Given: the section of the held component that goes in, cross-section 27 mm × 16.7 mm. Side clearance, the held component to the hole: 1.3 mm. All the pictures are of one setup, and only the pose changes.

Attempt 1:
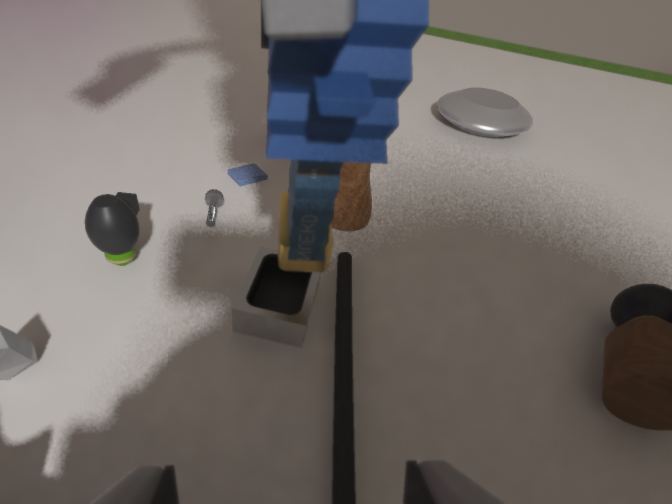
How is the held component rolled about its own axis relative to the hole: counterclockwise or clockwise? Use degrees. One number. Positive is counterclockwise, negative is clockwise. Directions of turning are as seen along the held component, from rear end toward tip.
+14
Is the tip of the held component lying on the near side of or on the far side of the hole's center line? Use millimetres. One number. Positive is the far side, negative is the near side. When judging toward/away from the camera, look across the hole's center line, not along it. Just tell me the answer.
-0.7
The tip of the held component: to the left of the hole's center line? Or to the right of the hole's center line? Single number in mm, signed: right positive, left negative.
+6.0
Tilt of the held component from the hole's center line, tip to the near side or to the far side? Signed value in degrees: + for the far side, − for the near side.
+6
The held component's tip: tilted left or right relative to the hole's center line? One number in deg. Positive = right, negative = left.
+1

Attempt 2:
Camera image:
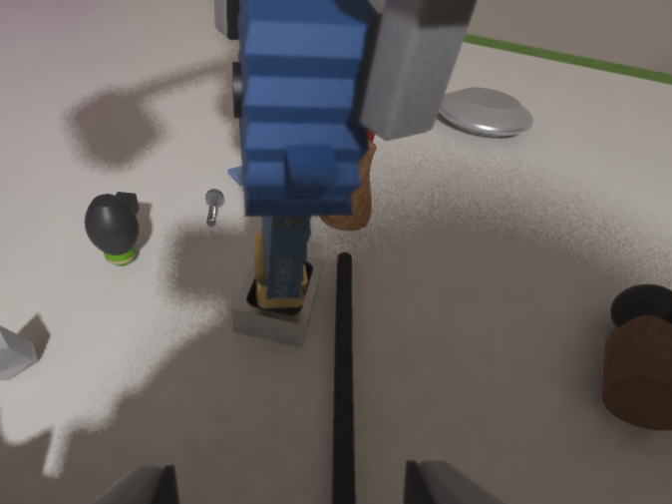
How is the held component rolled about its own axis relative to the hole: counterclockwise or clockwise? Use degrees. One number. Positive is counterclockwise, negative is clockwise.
+20
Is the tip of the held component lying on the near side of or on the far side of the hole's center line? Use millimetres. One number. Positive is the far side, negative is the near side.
-3.8
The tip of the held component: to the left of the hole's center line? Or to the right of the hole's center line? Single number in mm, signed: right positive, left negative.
-1.4
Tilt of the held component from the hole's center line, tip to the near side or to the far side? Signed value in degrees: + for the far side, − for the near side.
+3
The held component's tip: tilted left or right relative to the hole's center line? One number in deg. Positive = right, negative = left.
0

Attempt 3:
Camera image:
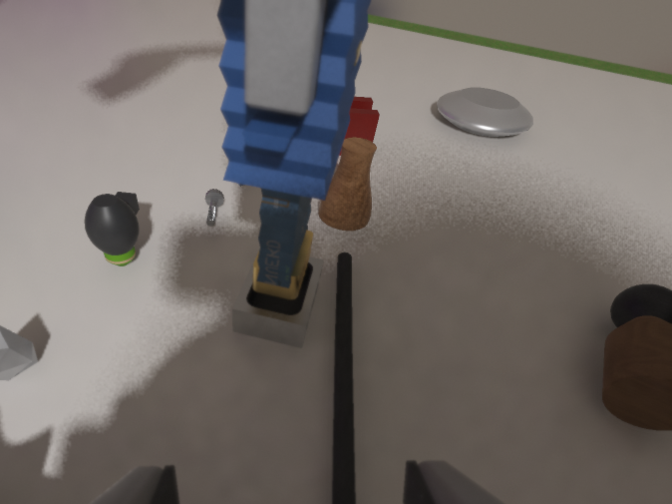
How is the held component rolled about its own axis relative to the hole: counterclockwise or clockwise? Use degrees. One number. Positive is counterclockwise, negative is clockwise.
0
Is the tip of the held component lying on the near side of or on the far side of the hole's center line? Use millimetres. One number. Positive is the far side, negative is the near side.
0.0
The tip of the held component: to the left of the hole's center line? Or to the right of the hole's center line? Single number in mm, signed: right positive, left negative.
0.0
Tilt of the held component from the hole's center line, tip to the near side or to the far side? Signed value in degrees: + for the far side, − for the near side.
0
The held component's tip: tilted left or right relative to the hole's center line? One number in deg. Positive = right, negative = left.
0

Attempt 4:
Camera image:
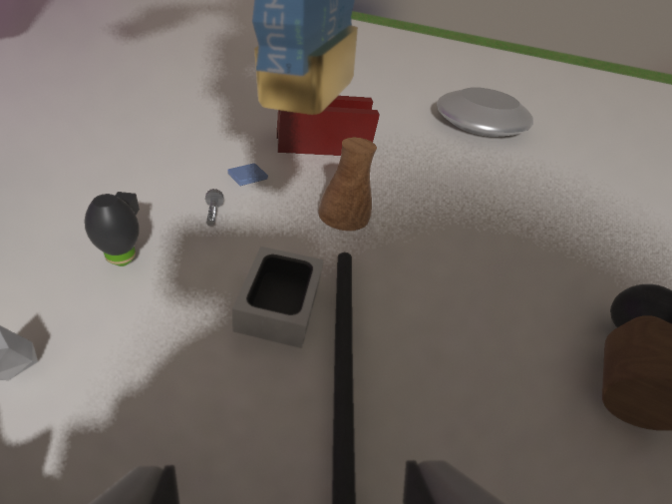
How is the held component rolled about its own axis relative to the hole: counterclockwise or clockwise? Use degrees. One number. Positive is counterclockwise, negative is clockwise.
-12
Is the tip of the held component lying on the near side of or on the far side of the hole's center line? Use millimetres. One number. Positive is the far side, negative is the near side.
-1.7
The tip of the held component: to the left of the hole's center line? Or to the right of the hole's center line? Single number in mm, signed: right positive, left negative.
+1.9
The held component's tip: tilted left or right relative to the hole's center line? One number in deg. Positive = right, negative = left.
+6

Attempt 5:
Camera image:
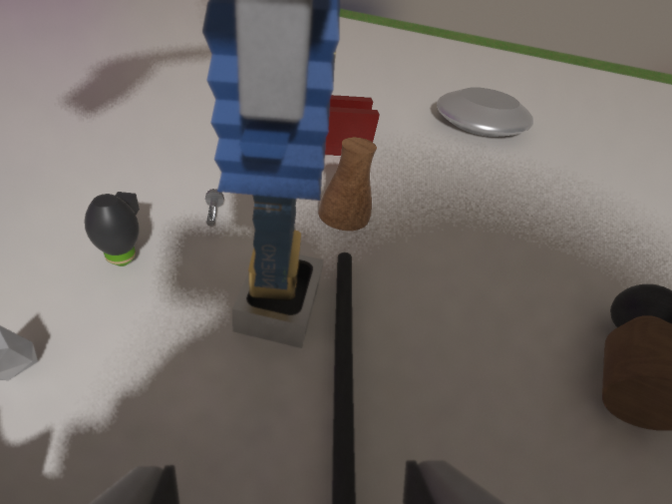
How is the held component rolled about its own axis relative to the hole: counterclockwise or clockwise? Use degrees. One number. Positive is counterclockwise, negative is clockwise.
+8
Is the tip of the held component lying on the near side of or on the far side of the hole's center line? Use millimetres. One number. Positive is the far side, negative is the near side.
+0.6
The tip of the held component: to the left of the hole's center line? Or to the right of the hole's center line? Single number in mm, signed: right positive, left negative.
-2.5
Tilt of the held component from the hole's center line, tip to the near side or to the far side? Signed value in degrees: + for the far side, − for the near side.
0
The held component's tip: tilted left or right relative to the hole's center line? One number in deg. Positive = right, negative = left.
+2

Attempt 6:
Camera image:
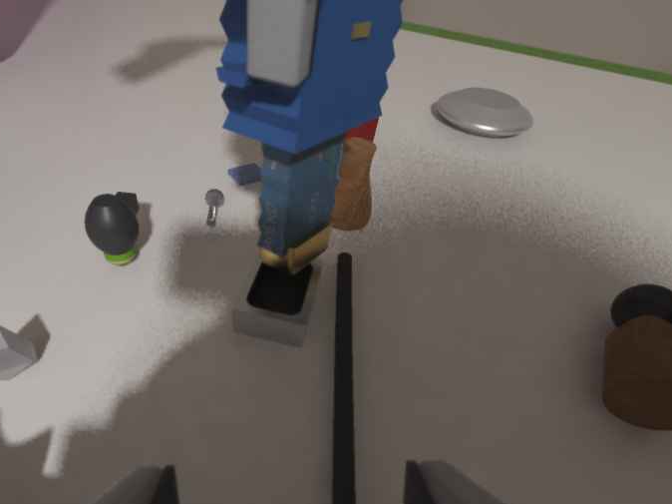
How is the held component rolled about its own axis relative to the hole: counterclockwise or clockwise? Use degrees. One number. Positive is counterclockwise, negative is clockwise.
-24
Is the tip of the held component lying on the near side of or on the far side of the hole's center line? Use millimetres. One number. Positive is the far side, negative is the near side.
+10.4
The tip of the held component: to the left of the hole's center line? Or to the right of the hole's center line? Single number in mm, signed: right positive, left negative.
+3.7
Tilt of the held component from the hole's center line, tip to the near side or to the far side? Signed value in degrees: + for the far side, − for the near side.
-6
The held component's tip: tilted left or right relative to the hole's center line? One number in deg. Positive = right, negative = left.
+1

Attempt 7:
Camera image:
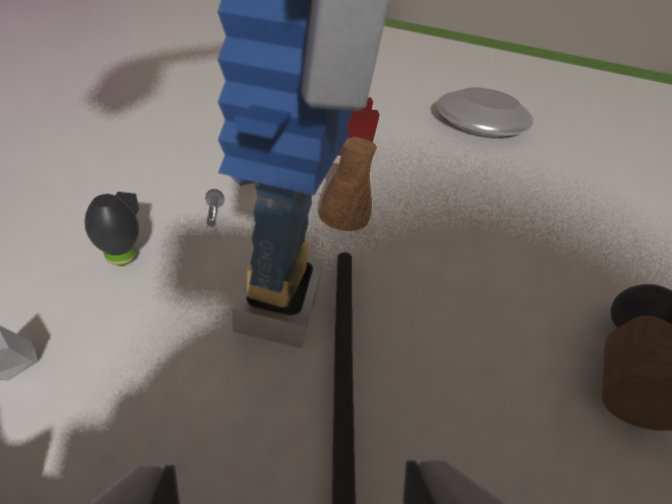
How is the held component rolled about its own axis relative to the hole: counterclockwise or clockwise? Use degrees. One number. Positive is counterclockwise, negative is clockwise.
-4
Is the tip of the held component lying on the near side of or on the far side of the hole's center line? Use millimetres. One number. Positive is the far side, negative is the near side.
-1.9
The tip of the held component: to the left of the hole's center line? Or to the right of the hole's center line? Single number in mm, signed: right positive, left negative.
-1.7
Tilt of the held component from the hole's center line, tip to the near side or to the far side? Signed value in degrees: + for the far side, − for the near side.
-6
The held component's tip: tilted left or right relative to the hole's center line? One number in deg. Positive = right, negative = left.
-1

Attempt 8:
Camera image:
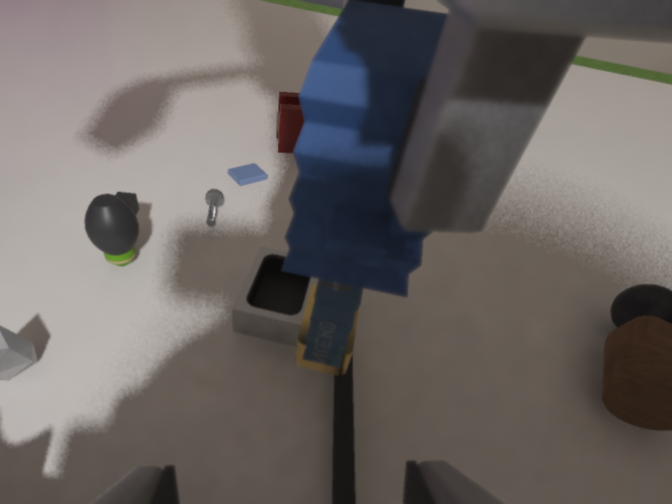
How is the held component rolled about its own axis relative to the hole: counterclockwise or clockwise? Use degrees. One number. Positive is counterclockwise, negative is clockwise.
+1
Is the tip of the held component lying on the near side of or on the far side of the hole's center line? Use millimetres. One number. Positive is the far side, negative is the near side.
-26.3
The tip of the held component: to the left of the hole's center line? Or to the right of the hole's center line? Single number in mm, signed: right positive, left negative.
+19.0
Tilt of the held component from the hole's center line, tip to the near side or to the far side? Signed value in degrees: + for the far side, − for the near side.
0
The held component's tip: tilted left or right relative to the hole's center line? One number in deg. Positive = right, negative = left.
0
